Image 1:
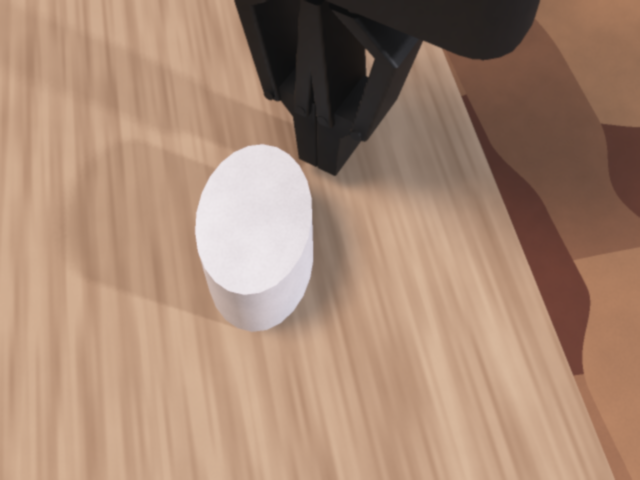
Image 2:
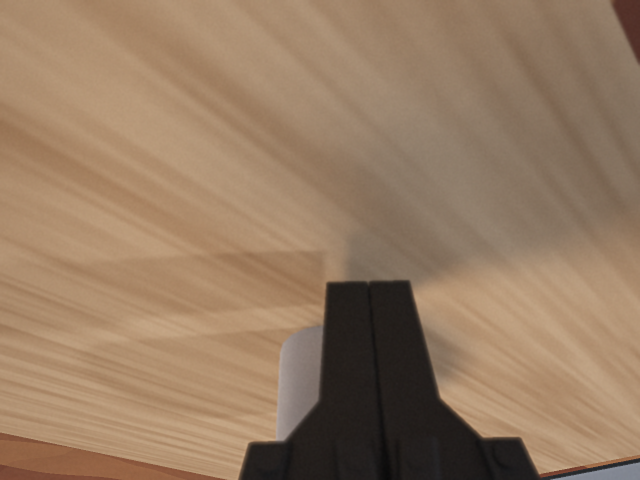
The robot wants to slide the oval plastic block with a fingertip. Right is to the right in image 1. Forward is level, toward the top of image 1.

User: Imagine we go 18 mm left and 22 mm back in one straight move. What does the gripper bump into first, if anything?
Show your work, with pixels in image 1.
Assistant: Path of the gripper's tip: (330, 149) to (290, 190)
Height above the table: 10 mm to 10 mm
After 15 mm, a finger hits the oval plastic block at (279, 180).
Answer: The oval plastic block
